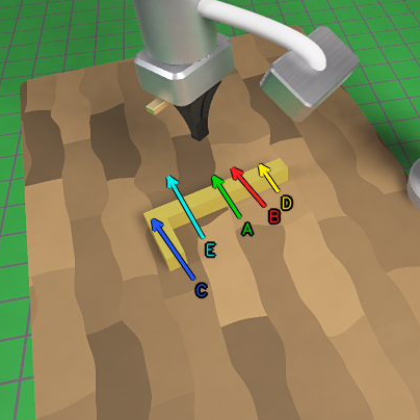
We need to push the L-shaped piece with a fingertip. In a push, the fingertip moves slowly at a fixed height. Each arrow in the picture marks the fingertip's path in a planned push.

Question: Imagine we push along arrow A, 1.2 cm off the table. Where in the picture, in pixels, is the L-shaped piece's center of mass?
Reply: (208, 206)

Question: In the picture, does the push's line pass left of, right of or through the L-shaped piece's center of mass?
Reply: Right of it

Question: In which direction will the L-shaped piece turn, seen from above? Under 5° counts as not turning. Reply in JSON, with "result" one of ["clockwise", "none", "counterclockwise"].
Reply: {"result": "counterclockwise"}
